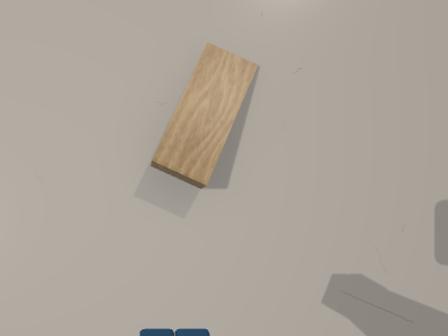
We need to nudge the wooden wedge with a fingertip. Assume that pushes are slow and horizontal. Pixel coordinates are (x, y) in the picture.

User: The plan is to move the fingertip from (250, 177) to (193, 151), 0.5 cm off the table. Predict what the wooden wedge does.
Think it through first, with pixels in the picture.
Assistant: In the picture, it goes mostly left.
The center of mass is at (198, 129).
The push's line passes below the center of mass.
Pushing left, below the center of mass, turns it clockwise.
Answer: It slides, and turns clockwise by about 25° (seen from above).
